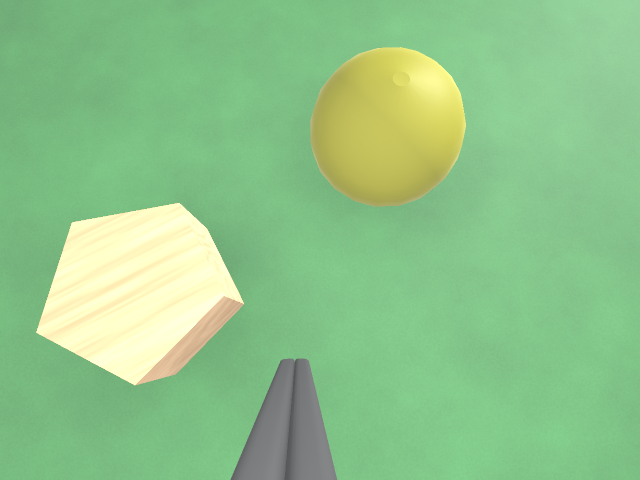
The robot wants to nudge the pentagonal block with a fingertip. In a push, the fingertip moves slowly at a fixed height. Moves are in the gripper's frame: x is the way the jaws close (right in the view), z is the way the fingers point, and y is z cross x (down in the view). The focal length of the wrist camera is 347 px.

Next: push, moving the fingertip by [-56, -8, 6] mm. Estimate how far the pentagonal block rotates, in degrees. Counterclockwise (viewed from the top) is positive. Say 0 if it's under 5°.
-26

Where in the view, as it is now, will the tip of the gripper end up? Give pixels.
[151, 344]

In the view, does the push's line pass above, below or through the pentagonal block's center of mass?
Below it
